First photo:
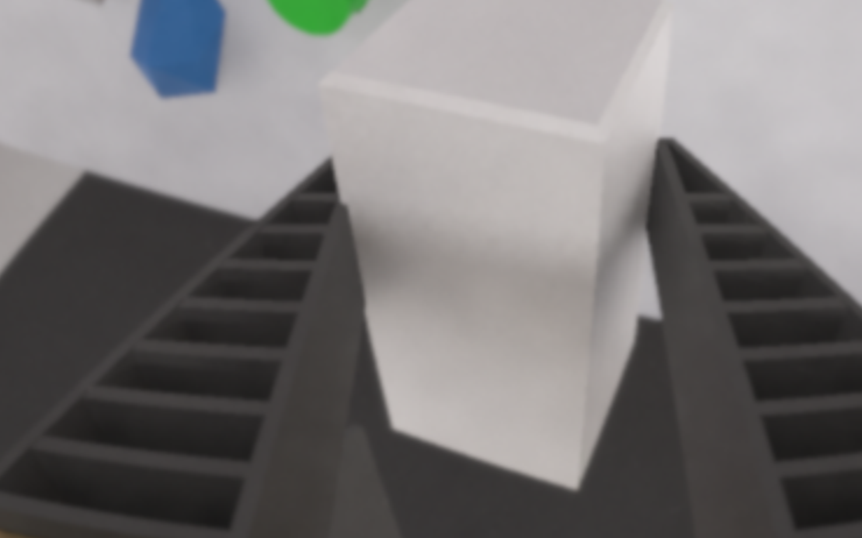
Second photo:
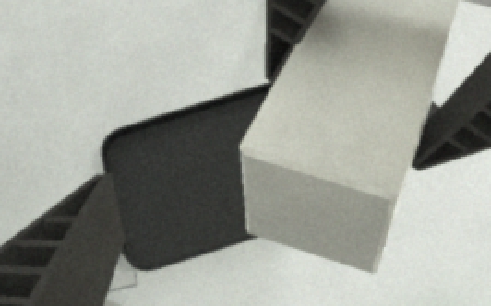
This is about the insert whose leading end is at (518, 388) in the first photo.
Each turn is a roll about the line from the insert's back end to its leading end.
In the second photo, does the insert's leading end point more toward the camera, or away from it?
toward

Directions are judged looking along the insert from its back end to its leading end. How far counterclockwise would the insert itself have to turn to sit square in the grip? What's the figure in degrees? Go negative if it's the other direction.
+22
